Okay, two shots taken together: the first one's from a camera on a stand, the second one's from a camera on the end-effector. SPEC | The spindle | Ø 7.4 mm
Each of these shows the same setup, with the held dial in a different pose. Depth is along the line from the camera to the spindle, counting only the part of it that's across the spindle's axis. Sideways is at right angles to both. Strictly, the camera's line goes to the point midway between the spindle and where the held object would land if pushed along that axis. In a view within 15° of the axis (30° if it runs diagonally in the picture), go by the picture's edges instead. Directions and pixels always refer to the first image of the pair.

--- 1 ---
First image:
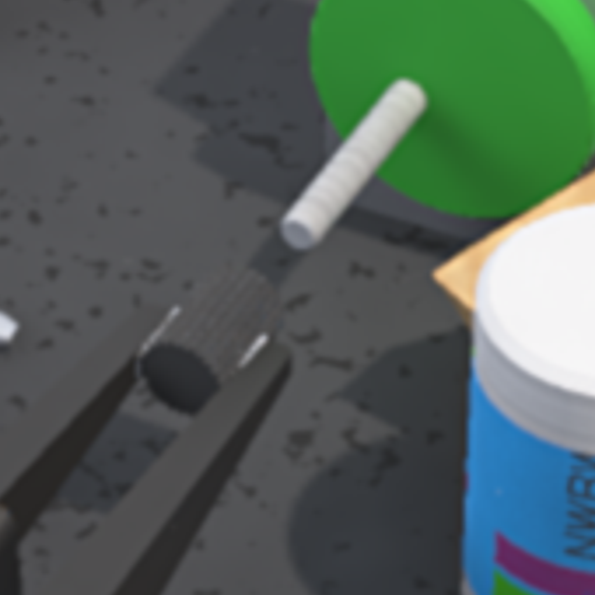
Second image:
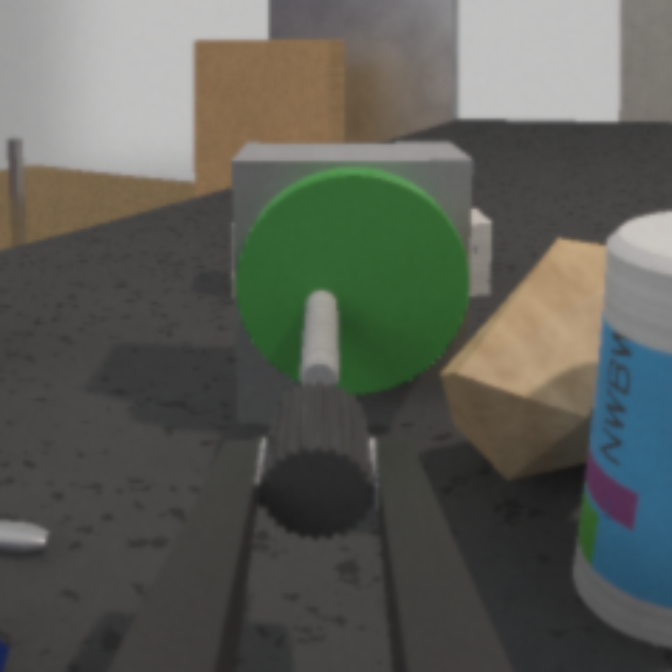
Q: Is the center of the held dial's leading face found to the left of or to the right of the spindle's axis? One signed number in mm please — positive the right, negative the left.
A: 0

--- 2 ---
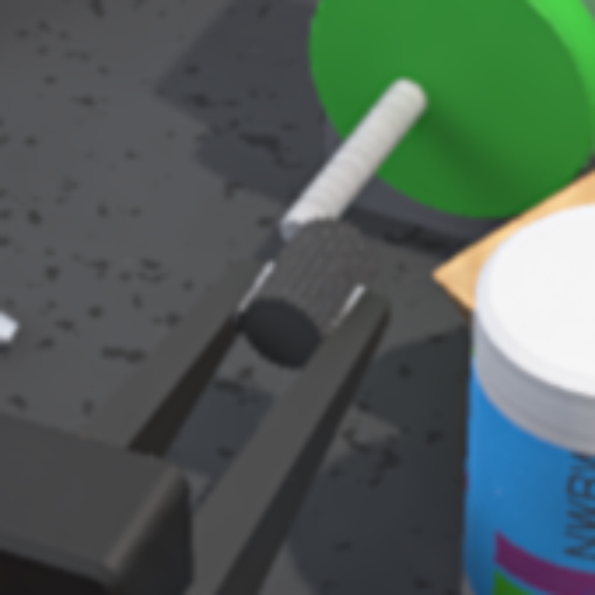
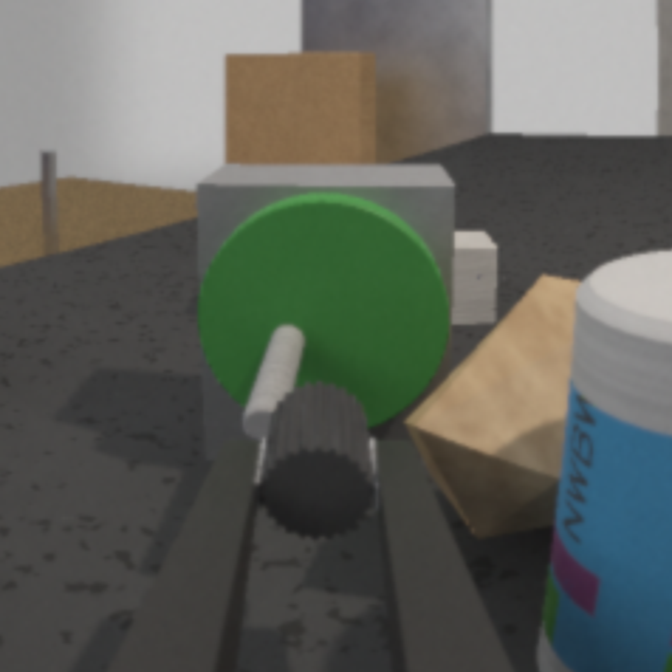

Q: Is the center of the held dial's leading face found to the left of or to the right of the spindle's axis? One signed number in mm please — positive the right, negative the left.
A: 7
